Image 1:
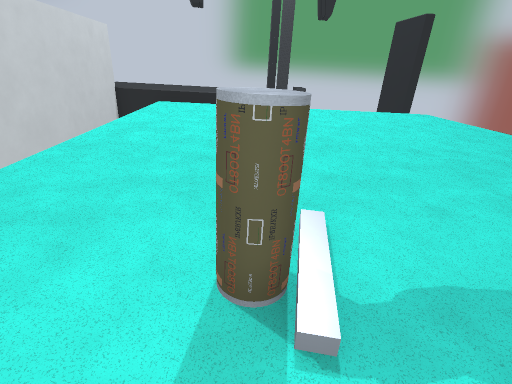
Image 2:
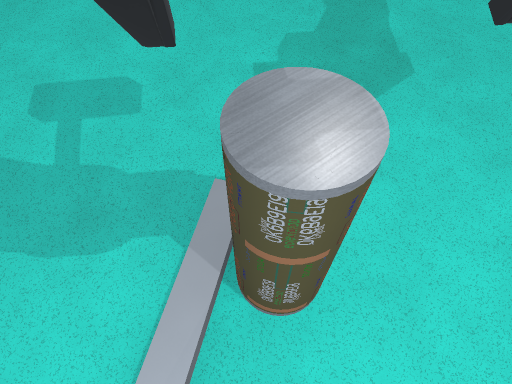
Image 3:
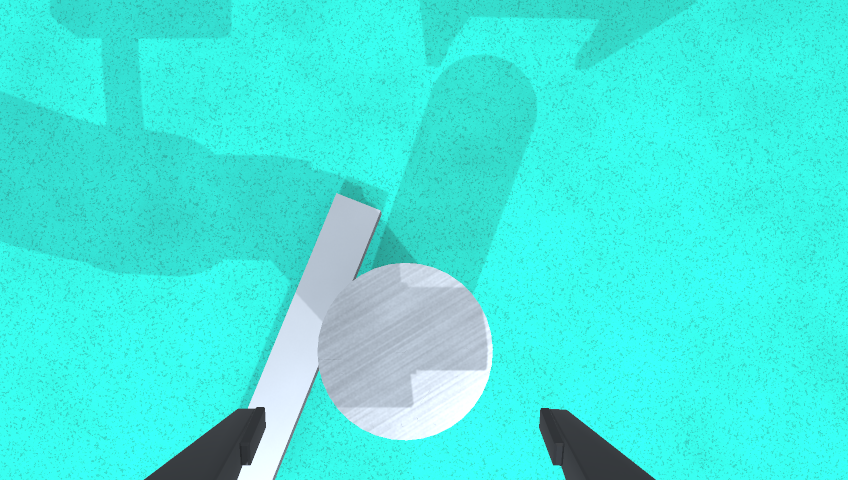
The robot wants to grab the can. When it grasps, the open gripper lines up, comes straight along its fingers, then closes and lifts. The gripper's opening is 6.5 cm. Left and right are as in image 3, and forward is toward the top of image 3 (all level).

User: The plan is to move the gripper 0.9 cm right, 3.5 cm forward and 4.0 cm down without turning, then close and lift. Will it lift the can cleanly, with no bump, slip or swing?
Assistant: No.

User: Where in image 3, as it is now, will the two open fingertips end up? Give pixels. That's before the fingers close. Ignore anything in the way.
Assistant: [325, 276] and [538, 278]

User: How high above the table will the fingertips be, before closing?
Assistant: 13.4 cm
